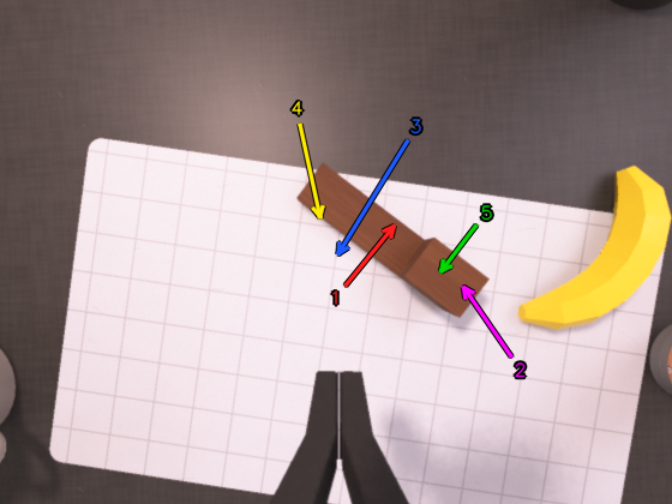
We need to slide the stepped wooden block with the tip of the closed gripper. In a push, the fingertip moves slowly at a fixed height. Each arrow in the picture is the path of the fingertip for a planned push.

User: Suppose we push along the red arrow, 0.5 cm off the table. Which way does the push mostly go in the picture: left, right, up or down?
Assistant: up

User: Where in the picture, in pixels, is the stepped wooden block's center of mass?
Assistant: (407, 253)

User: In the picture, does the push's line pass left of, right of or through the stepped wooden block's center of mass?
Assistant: Left of it

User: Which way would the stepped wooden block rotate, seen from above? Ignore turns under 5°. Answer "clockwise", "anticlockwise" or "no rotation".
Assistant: clockwise
